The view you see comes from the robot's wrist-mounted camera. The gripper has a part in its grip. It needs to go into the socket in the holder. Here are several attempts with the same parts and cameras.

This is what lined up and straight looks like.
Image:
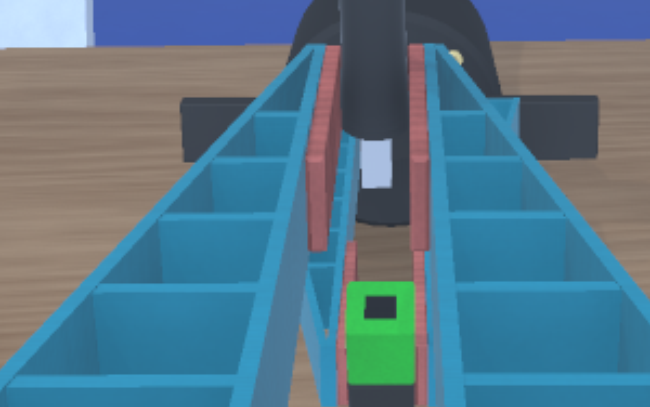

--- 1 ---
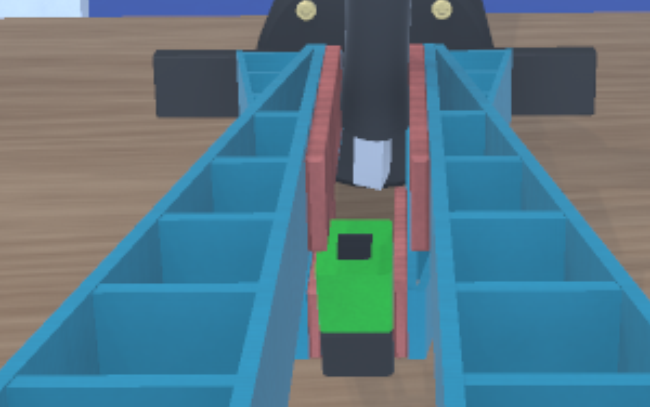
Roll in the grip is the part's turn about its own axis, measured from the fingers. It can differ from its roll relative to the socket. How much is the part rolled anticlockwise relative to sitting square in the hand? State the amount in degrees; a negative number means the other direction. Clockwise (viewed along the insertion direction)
-16.9
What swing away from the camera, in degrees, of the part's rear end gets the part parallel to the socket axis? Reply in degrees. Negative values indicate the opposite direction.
+0.3
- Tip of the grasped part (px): (371, 178)
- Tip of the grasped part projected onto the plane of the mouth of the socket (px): (372, 214)
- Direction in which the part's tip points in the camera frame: [-0.04, 0.82, 0.57]
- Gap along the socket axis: 0.0075 m

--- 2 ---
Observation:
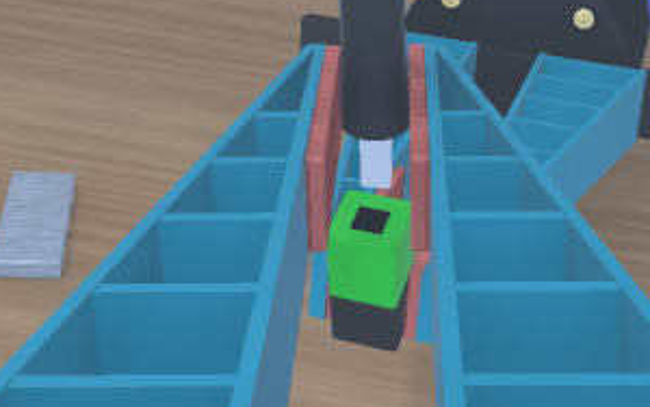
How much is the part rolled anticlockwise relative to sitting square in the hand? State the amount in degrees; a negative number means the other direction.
-2.1
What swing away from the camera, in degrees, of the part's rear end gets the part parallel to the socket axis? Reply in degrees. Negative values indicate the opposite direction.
0.0
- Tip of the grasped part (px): (376, 178)
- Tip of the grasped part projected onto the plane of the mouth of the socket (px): (378, 222)
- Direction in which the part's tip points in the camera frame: [0.01, 0.82, 0.57]
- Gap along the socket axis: 0.0092 m

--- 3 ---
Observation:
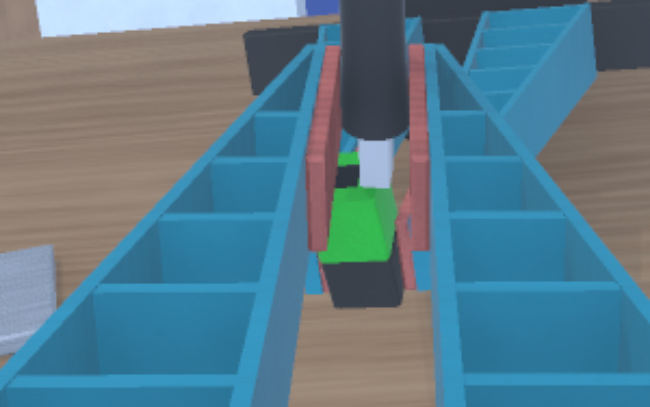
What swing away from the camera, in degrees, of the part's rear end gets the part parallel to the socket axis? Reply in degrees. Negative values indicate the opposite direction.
+3.5
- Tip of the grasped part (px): (376, 178)
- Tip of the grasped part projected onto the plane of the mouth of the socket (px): (377, 180)
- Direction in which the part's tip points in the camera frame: [0.01, 0.82, 0.57]
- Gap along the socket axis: 0.0005 m

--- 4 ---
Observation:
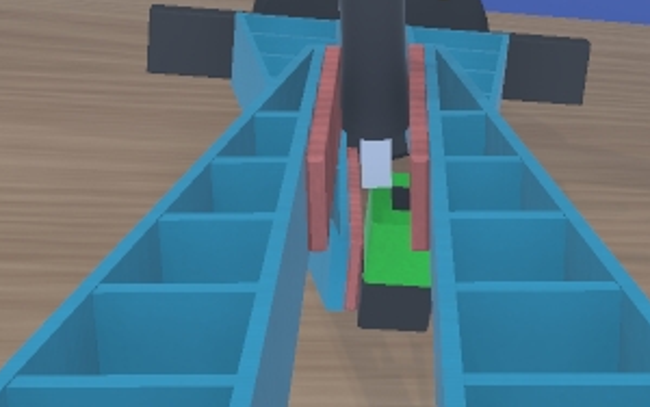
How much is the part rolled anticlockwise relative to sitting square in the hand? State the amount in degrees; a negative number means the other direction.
+0.8
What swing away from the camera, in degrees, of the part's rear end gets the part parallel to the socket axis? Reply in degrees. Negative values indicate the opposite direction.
+1.1
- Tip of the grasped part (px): (377, 178)
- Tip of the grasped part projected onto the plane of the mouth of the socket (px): (375, 186)
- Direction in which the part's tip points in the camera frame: [0.01, 0.82, 0.57]
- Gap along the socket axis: 0.0017 m

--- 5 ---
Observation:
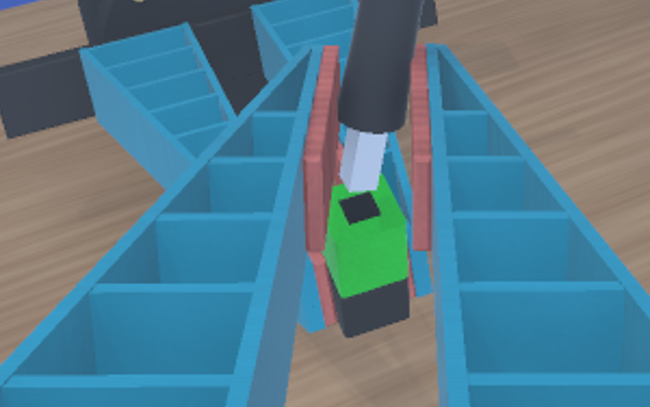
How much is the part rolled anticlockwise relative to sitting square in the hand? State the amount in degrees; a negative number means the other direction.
+21.9
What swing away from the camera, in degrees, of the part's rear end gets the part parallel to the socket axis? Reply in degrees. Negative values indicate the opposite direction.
-13.7
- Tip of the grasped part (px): (357, 183)
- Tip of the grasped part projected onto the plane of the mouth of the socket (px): (359, 207)
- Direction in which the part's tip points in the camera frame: [-0.17, 0.90, 0.41]
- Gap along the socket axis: 0.0054 m

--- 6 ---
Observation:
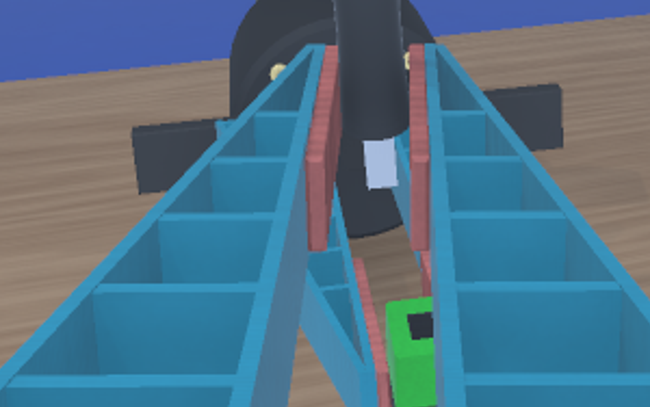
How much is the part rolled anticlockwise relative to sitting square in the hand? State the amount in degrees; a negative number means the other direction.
+5.5
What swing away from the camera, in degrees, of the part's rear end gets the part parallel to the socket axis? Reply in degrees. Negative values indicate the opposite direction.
0.0
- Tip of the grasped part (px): (381, 178)
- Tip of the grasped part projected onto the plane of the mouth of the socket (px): (384, 287)
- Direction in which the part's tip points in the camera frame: [0.06, 0.82, 0.57]
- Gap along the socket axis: 0.0238 m

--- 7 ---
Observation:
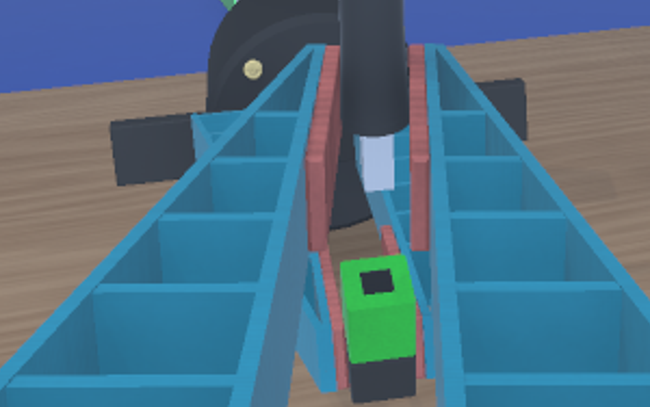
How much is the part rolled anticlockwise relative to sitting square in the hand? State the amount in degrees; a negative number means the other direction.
+8.0
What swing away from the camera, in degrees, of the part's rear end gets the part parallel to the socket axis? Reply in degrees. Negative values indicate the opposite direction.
-3.8
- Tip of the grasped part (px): (378, 181)
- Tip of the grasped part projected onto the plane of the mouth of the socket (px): (381, 307)
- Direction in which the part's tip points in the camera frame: [0.03, 0.87, 0.49]
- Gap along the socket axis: 0.0266 m
